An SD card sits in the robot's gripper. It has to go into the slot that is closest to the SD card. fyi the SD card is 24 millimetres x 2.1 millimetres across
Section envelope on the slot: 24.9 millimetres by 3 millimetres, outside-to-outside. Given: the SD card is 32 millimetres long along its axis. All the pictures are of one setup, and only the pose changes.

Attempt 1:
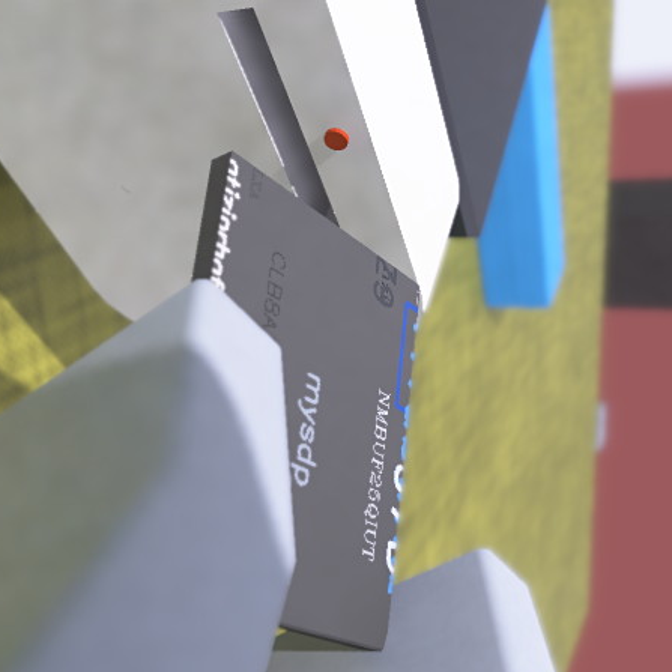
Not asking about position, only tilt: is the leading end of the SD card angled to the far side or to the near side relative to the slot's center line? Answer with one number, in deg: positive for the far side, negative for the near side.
-8
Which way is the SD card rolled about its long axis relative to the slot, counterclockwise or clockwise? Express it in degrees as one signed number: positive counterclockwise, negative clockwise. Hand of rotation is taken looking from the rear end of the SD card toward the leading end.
19
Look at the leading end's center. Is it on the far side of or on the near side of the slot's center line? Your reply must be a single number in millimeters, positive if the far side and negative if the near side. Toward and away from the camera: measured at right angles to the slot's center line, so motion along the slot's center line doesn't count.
0
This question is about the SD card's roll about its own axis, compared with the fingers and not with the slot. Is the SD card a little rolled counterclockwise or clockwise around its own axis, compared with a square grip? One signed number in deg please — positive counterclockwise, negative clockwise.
0
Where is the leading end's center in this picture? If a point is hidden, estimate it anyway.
(325, 226)

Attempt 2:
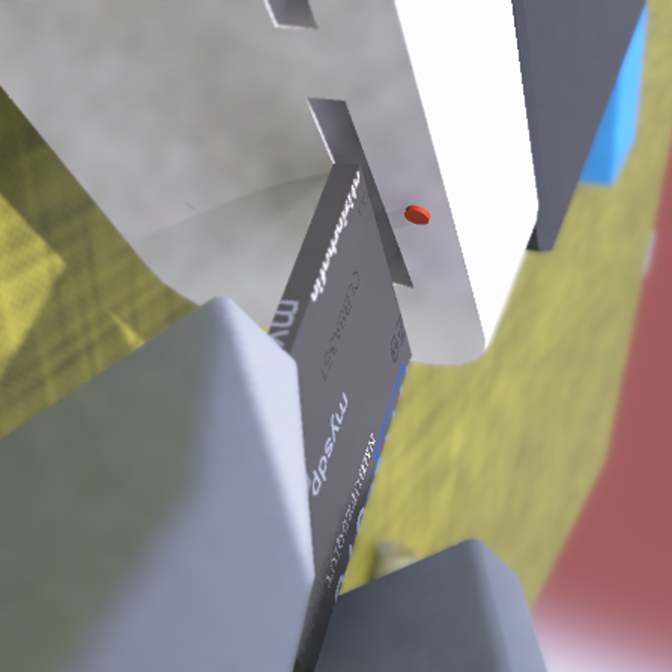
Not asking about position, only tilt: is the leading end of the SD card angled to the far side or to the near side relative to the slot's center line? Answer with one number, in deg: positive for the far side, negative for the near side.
12
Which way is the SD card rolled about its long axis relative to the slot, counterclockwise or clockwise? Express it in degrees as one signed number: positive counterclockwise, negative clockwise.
1
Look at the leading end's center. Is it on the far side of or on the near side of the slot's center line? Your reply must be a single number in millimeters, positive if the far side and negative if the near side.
5
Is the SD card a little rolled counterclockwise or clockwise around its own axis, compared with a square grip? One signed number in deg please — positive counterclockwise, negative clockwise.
-23
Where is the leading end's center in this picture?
(377, 268)

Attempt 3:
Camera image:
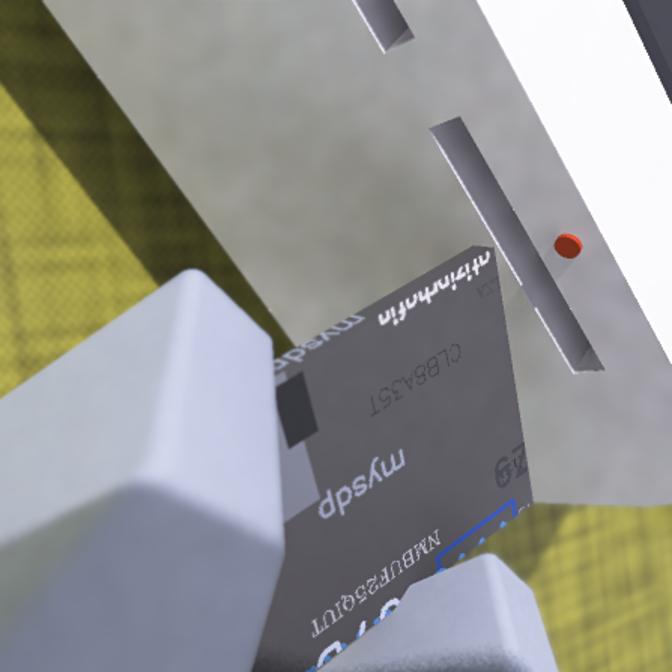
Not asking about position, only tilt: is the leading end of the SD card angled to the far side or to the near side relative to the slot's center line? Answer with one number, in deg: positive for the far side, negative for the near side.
3
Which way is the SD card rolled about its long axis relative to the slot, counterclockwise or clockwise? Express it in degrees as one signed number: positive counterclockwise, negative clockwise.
-13
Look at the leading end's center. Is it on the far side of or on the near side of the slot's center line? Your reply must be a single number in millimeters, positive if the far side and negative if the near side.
8
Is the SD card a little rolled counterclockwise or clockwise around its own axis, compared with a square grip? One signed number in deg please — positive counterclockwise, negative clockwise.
-2
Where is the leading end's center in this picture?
(506, 380)
